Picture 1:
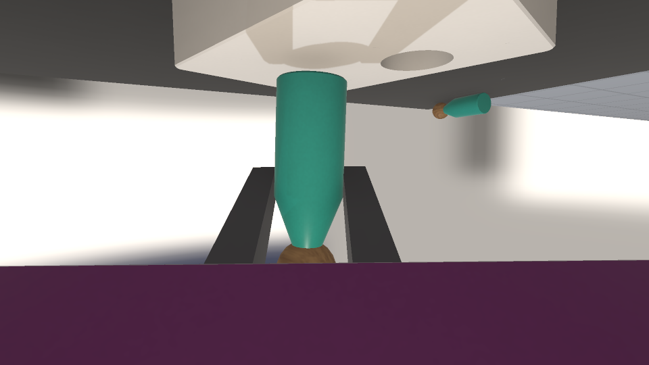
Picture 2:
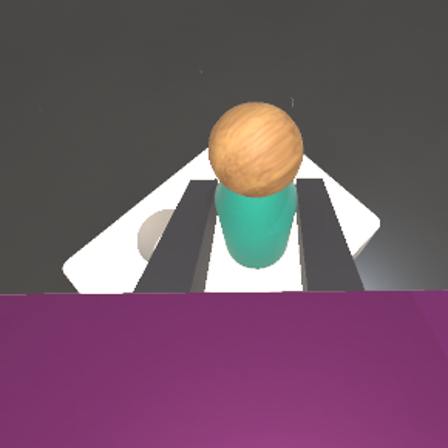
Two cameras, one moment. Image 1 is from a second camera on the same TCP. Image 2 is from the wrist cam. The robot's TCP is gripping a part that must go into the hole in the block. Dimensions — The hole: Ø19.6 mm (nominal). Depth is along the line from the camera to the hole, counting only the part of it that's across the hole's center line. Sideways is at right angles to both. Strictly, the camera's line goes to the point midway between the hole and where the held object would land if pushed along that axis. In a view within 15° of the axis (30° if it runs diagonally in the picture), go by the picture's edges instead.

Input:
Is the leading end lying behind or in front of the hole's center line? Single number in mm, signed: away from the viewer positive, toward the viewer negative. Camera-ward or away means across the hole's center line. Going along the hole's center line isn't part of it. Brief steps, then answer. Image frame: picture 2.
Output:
Picture 2: leading end at (256, 238), hole at (167, 236)
Picture 1: leading end at (312, 79), hole at (416, 61)
Let g be the gap along the axis, d the offset away from picture 2's camera, and s the offset to the right in picture 2
s ≈ 24.4 mm
In picture 2 it looks -17.3 mm out along the axis: 0.4 g + 0.89 d - 0.22 s = -17.3
In picture 1 it looks 2.4 mm out along the axis: 0.96 g + 0.26 d + 0.06 s = 2.4
Solving: g = 5.2 mm, d = -15.8 mm
So: -15.8
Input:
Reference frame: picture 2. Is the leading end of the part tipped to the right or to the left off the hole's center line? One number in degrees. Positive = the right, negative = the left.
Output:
-2
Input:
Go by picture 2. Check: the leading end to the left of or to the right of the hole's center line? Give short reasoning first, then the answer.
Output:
Leading end at (256, 238), hole at (167, 236)
Gap along the axis ≈ 5.3 mm
Pushed straight in, it lands at (257, 243)
Its miss has a component of 77.6 px to the right
Scale that way ≈ 3.18 px/mm
Offset = 77.6 / 3.18 = 24.4 mm
So: right
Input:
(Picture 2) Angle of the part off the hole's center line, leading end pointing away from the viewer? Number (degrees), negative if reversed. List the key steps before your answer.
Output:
Leading end at (256, 238)
50 mm back along its center line: (256, 158)
If it were straight, that would be at (244, 158)
The difference has a component of 5.4 px toward the viewer
At about 4.74 px/mm, that's 5.4 / 4.74 = 1.1 mm
Its rear end leans asin(1.1 / 50) = 1° that way, so its leading end points away from the viewer
So: 1
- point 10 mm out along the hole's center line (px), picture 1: (415, 98)
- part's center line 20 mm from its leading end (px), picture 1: (309, 153)
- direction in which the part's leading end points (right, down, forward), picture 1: [0.03, -1.00, -0.07]
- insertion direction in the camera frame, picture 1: [-0.01, -1.00, -0.07]
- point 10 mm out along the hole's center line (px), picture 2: (158, 226)
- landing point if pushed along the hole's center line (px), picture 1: (311, 59)
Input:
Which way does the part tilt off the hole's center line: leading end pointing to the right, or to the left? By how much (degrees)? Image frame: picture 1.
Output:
right, 2 deg
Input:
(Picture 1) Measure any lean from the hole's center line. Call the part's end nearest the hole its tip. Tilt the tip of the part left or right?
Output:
Left
